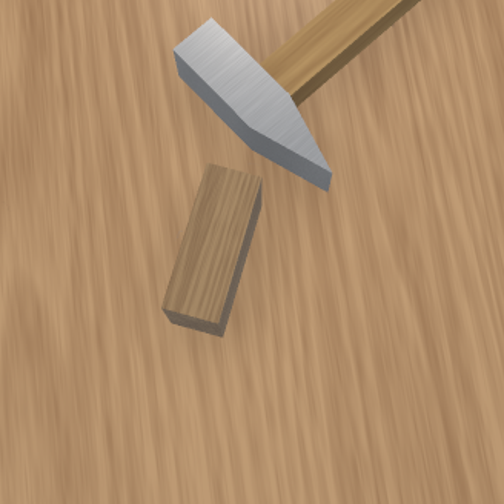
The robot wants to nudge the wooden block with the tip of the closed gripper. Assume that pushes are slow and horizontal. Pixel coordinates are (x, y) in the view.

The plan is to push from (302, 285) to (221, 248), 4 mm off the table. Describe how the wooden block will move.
It slides, and turns counterclockwise by about 15° (seen from above).
